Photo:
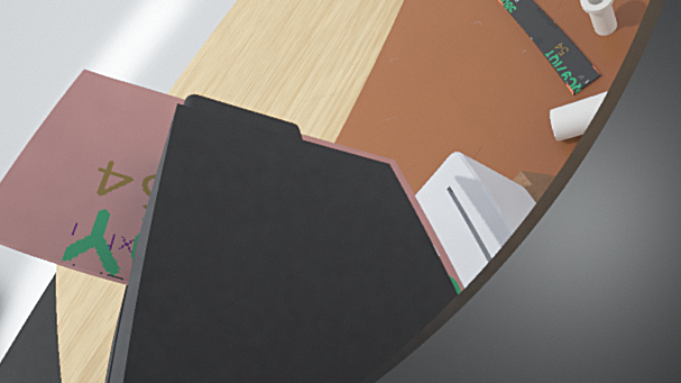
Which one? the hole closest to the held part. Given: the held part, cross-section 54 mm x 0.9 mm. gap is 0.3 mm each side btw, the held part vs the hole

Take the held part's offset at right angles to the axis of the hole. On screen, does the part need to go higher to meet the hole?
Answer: No
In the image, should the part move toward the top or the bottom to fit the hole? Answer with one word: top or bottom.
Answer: bottom
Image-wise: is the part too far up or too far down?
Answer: Too far up
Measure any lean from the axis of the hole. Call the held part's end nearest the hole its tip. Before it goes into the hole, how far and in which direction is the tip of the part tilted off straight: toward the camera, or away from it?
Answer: 4° toward the camera
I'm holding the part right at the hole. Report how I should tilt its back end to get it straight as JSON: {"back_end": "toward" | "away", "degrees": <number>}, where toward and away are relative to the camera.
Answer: {"back_end": "toward", "degrees": 4}
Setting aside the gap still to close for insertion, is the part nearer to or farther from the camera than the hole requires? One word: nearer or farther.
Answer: farther
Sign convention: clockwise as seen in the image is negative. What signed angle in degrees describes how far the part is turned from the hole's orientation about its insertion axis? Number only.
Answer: 2
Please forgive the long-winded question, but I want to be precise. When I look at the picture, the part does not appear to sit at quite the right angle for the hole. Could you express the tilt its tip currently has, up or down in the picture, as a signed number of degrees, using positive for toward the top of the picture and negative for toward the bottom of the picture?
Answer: +7°
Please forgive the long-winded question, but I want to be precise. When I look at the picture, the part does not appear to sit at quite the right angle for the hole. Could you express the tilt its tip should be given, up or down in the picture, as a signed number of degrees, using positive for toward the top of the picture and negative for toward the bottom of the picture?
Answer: -7°
